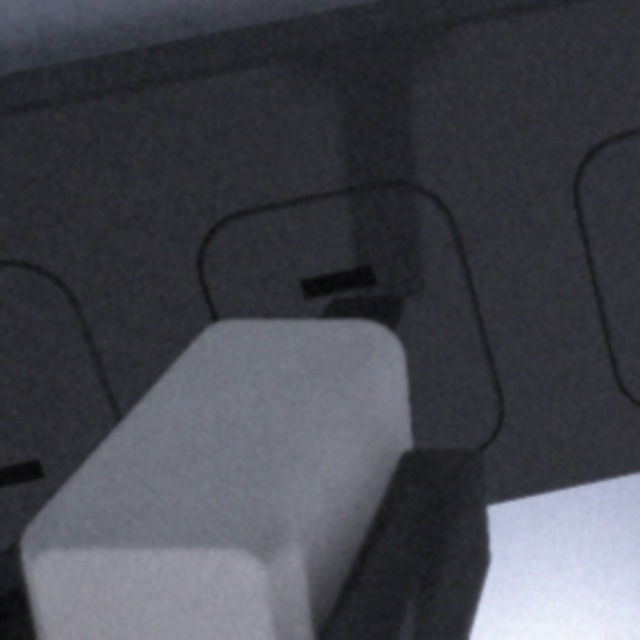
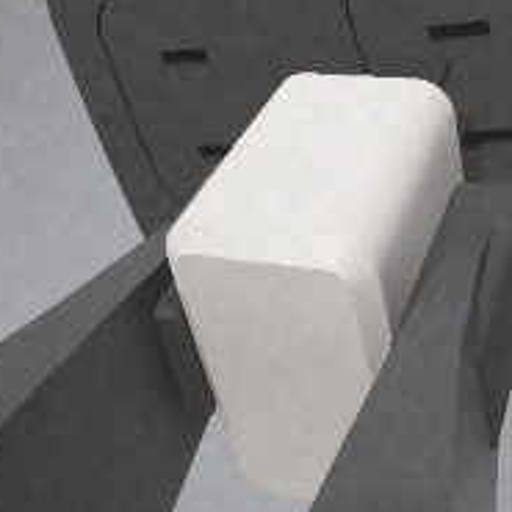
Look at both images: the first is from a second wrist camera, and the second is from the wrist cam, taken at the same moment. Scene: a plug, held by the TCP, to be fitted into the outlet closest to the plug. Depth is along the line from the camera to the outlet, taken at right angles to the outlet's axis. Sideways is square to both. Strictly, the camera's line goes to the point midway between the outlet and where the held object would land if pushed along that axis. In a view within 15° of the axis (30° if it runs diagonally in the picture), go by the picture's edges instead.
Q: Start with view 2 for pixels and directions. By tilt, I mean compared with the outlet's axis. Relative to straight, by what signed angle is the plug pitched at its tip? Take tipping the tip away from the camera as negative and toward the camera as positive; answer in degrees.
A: -4°

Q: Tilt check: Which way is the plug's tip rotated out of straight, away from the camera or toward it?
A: The tip is rotated 4° away from the camera.

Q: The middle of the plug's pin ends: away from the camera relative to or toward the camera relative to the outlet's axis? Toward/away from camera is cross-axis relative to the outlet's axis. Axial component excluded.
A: away

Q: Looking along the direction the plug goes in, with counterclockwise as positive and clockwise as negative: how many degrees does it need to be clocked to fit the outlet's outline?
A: 10°

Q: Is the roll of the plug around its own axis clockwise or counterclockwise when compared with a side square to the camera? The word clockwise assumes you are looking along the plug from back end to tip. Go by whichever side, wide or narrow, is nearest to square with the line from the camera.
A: counterclockwise

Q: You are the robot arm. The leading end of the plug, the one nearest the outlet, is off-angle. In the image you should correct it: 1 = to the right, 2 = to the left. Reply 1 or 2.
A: 1

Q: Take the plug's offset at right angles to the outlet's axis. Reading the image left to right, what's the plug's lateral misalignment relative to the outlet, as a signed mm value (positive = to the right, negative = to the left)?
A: -2.3 mm

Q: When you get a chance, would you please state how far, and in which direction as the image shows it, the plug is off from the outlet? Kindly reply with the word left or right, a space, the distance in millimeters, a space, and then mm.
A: left 2.3 mm

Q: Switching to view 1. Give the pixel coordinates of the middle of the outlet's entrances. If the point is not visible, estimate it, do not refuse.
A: [355, 341]

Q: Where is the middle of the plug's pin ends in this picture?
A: [376, 365]

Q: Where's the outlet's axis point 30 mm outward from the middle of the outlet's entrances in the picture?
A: [267, 540]

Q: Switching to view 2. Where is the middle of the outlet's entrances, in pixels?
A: [475, 87]

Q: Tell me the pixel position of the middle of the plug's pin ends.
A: [429, 117]

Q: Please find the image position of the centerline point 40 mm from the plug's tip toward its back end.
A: [295, 391]

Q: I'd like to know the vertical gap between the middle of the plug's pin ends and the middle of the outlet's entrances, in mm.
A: 6.0 mm

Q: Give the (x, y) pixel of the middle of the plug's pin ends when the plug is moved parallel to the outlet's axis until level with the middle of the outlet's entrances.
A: [448, 89]

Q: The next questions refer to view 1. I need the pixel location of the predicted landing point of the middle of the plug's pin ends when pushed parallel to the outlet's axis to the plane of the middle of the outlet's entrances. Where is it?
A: [387, 335]

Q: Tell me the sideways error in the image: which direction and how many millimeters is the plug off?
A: Right, 2.6 mm
